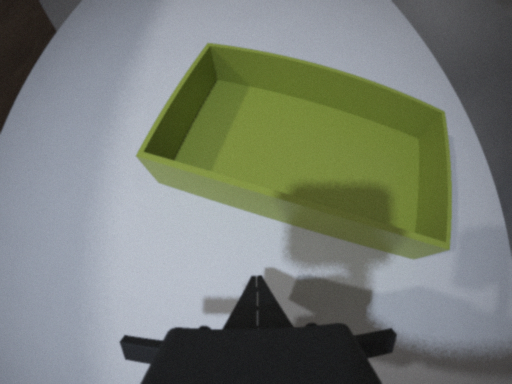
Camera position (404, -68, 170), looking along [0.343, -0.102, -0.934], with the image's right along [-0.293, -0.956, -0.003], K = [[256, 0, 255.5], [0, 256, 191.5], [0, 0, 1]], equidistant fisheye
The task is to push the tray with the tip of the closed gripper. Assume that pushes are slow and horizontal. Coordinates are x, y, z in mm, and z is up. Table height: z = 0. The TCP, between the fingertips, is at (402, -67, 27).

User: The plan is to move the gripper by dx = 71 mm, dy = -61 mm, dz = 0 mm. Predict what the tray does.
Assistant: It slides along with almost no turn.

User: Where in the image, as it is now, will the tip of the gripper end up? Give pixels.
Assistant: (314, 150)
